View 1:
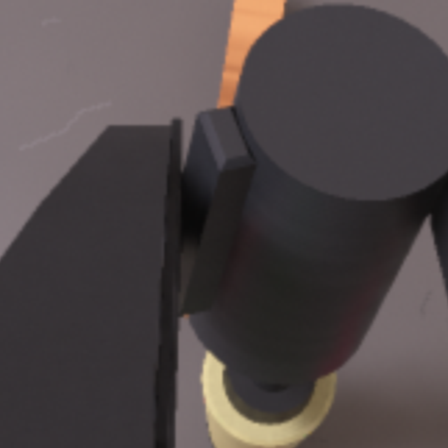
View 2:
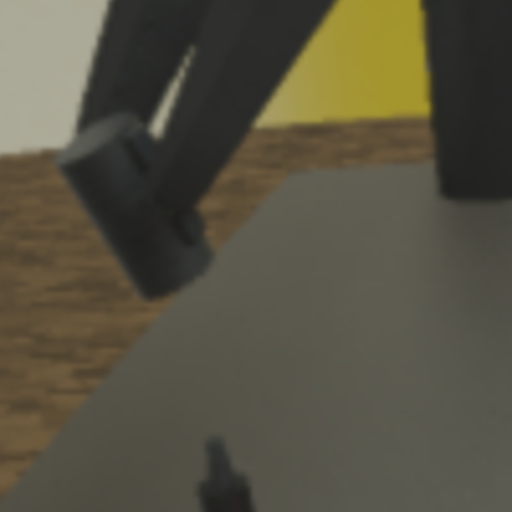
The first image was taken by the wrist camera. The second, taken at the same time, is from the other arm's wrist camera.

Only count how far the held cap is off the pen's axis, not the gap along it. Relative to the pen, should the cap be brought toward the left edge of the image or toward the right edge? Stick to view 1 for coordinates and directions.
It should be brought toward the right edge.
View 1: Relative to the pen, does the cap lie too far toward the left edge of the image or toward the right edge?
It lies too far toward the left edge.
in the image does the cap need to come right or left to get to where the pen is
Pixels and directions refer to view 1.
right
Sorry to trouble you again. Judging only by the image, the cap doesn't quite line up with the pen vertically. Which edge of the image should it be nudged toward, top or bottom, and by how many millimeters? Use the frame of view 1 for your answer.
Bottom, 2 mm
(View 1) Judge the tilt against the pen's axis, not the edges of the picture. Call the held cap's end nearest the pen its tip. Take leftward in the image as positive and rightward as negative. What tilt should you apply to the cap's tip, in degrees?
-8°
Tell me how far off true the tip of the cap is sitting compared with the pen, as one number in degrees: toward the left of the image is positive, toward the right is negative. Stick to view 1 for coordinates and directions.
8°
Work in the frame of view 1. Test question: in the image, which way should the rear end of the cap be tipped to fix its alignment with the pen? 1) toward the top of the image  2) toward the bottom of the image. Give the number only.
2
